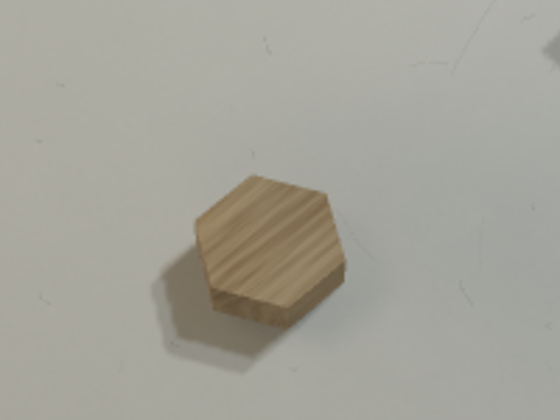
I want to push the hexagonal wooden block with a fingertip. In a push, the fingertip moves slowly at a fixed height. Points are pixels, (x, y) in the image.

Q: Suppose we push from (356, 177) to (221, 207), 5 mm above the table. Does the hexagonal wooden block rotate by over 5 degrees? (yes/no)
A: yes

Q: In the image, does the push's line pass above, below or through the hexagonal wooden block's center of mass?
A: Above it

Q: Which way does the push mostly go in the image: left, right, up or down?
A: left
